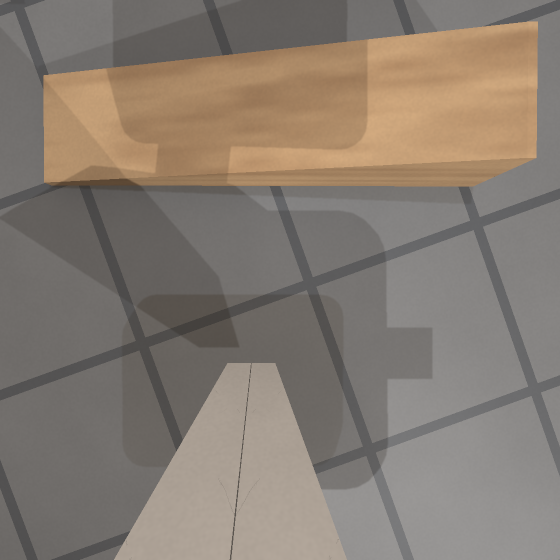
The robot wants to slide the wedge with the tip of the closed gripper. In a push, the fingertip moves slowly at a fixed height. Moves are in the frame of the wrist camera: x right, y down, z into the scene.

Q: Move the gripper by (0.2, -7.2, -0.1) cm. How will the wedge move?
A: It slides, and turns clockwise by about 30° (seen from above).
